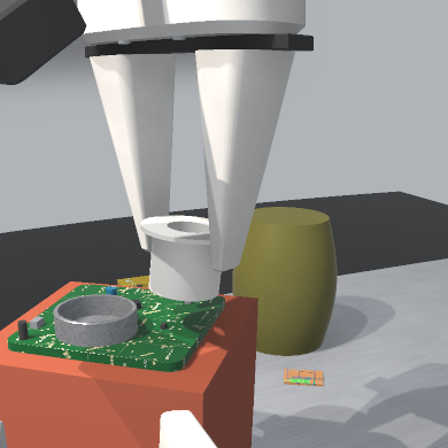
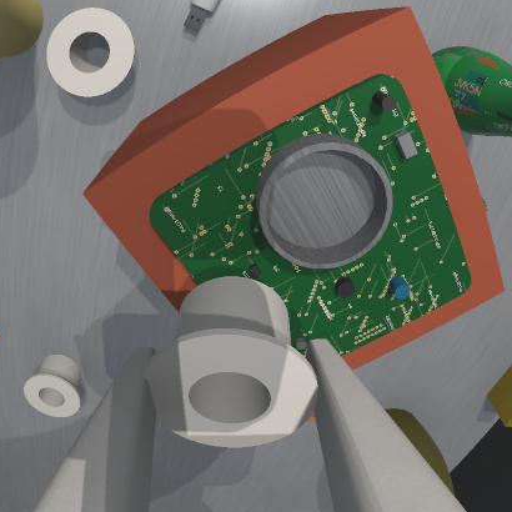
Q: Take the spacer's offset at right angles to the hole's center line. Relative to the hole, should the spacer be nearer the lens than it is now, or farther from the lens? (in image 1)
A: Farther
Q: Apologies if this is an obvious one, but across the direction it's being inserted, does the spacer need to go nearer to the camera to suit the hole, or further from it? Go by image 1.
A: further
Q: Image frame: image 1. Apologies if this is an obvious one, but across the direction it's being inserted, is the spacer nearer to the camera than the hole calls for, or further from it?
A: nearer
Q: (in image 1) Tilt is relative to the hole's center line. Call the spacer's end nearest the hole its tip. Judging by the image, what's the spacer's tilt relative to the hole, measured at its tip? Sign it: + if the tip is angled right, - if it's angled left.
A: -6°
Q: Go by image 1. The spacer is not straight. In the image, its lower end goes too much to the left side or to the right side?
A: left
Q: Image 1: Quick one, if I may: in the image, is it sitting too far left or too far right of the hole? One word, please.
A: right
